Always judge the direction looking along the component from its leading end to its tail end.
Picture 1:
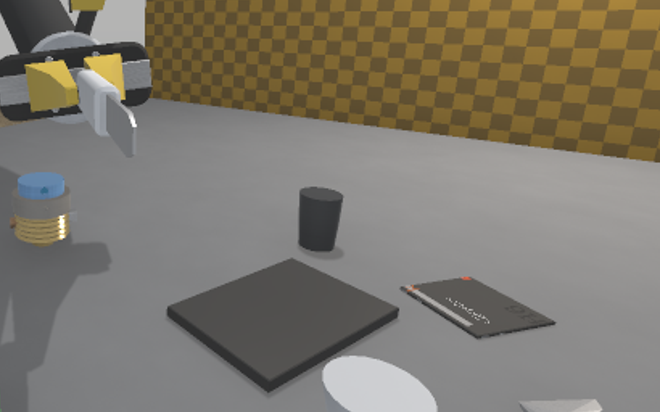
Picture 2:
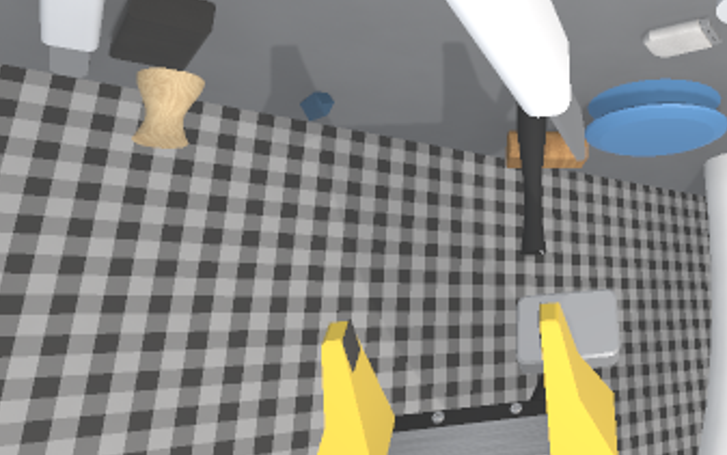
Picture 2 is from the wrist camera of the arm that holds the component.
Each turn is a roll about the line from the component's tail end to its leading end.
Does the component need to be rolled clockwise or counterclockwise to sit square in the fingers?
Counterclockwise
